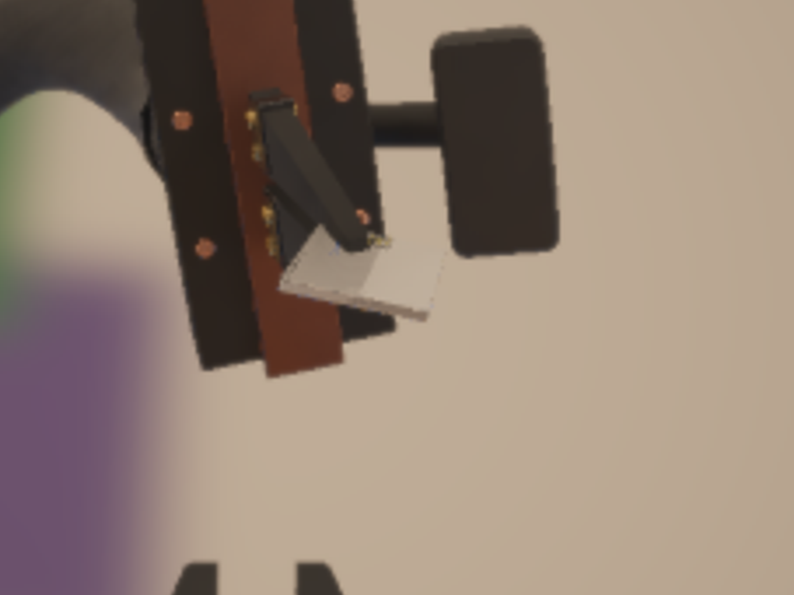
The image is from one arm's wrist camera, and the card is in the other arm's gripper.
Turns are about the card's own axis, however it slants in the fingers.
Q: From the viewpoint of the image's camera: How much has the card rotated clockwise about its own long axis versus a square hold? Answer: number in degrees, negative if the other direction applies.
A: 16.4
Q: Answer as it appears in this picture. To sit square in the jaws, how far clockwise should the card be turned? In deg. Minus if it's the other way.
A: -16.4
